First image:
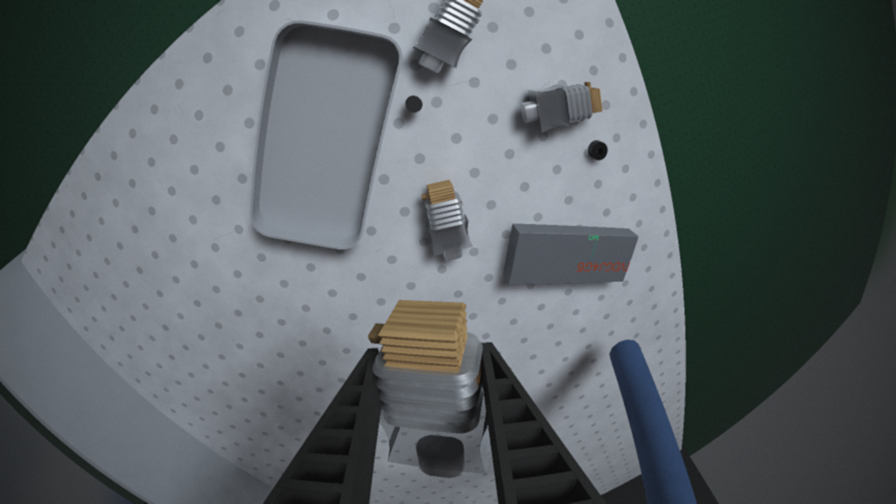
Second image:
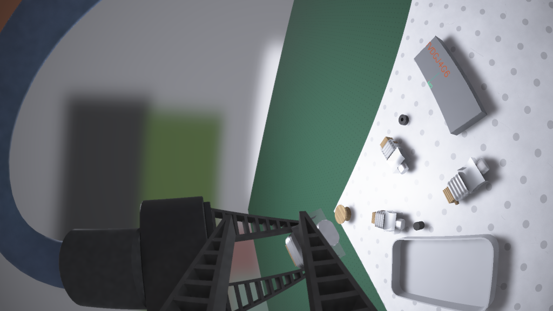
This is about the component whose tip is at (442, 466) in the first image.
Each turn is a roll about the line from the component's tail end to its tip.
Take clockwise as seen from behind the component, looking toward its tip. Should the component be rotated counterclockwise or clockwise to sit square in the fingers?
counterclockwise

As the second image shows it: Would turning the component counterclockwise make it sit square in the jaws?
no
